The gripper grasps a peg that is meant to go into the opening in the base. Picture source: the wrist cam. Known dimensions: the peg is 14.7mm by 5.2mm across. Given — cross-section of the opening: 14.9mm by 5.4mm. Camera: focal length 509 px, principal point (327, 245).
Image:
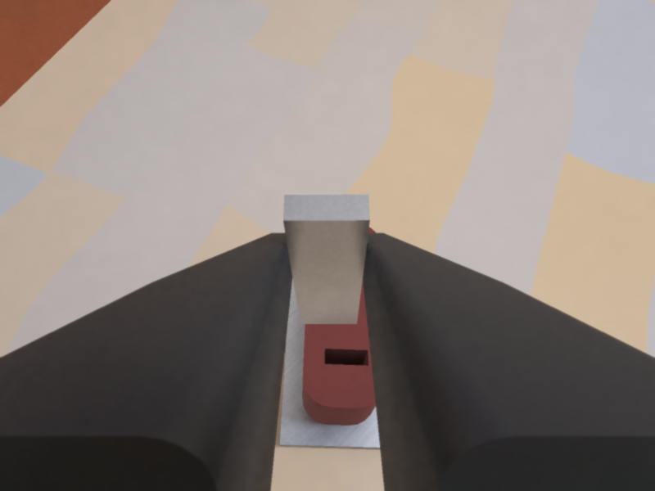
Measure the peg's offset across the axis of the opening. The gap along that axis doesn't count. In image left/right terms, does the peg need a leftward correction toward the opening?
No

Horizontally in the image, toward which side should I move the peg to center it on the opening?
The right.

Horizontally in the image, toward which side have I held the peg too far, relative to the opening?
The left.

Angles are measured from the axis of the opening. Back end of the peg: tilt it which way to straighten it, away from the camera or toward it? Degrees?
Away from the camera, 3°

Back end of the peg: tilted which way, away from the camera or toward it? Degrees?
Toward the camera, 3°

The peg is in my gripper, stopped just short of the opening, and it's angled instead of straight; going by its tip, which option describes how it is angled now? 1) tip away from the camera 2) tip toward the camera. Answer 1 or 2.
1

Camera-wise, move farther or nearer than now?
Farther

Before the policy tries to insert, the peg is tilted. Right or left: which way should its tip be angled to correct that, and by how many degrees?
Left, 3 degrees
